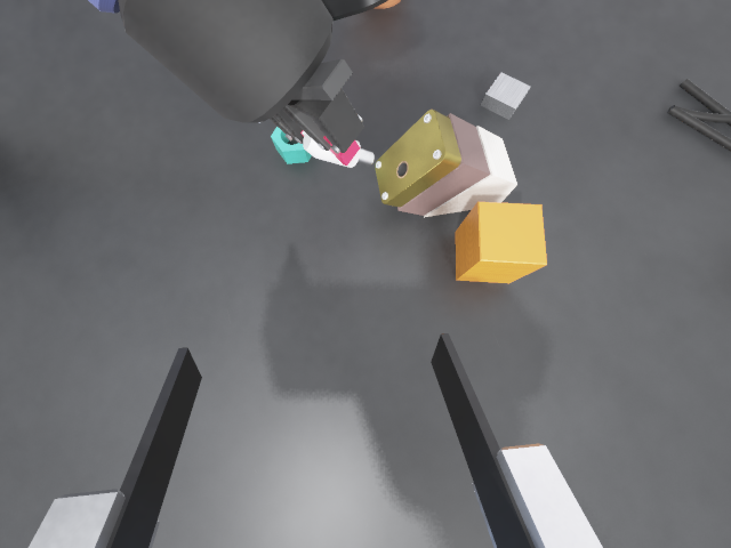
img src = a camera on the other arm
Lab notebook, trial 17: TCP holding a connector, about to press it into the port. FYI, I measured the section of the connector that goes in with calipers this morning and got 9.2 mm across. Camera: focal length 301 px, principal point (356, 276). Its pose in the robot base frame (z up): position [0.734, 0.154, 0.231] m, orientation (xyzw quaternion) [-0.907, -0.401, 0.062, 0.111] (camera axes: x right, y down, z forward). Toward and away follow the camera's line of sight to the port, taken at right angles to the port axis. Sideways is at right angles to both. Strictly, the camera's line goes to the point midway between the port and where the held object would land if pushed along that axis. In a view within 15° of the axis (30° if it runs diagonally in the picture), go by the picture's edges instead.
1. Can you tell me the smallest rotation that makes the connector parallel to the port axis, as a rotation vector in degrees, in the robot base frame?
[0, 0, 0]
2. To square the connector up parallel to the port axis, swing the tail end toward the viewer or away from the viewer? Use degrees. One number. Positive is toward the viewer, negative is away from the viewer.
0
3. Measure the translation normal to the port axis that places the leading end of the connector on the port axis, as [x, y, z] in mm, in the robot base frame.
[0.0, 0.0, 0.0]
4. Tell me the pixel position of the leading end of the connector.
(371, 159)
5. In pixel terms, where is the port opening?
(402, 169)
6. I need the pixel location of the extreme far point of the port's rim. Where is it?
(398, 168)
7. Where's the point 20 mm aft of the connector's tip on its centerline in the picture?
(344, 151)
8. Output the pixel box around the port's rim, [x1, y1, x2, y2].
[397, 162, 407, 176]
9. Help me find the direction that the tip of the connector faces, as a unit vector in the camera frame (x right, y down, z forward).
[0.82, 0.02, 0.58]
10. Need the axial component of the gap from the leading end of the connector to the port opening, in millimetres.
27
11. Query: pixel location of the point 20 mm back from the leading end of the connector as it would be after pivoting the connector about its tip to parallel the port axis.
(344, 151)
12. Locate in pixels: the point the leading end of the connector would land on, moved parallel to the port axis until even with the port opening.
(402, 169)
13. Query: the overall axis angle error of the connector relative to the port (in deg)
0
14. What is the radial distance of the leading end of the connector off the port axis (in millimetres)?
0
